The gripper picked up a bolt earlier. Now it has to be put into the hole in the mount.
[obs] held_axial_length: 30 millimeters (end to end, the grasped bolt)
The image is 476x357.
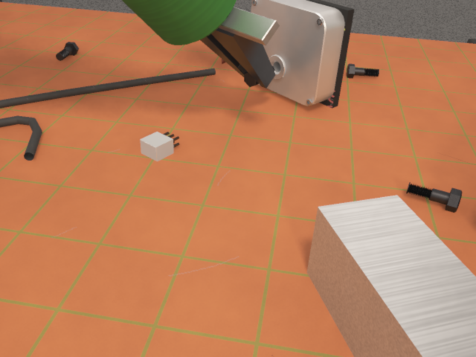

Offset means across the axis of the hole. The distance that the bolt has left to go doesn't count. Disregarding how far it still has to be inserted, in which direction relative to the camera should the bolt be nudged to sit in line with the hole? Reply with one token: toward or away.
toward
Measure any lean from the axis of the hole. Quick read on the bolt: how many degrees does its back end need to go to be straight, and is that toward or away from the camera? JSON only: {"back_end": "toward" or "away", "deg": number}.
{"back_end": "away", "deg": 8}
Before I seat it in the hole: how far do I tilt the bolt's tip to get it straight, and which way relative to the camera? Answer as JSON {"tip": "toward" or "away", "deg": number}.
{"tip": "toward", "deg": 8}
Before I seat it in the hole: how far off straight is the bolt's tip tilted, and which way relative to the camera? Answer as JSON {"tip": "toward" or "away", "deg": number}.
{"tip": "away", "deg": 8}
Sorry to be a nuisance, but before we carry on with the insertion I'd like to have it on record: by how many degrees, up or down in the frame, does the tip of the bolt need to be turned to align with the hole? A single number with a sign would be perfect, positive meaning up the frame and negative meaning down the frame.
-5°
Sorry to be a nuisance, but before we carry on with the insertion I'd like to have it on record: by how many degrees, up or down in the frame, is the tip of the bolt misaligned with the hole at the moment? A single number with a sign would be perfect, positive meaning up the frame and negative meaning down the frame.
+5°
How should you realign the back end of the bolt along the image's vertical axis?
Tilt it up
